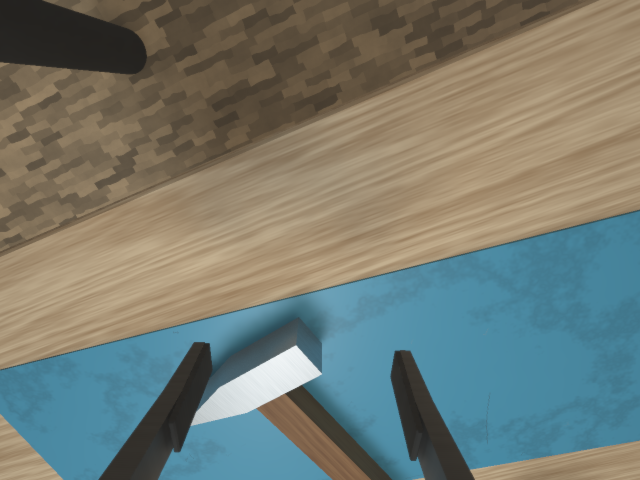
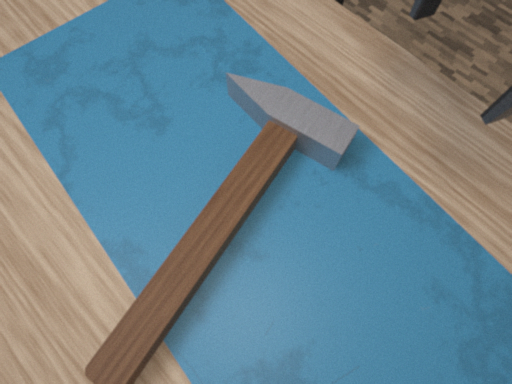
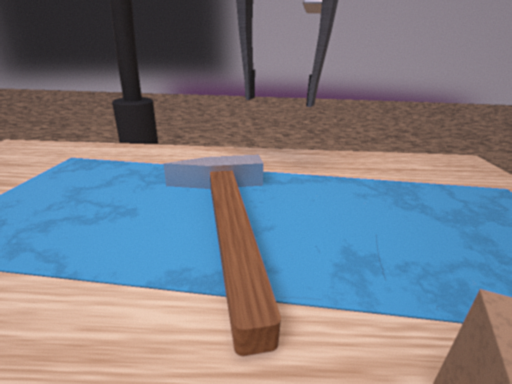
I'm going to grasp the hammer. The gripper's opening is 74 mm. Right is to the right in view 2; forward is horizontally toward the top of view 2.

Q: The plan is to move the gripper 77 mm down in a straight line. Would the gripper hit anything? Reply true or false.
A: false
